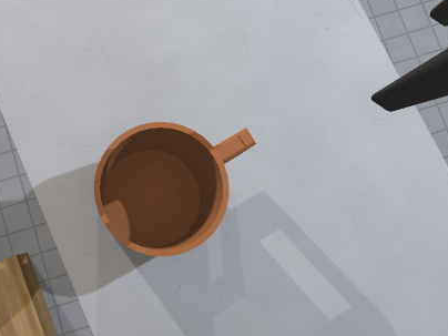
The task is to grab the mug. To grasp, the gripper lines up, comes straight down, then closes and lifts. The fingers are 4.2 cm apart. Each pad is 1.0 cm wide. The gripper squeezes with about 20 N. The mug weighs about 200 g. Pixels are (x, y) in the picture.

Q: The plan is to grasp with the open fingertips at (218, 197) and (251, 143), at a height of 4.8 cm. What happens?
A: A finger hits the mug on the way in.
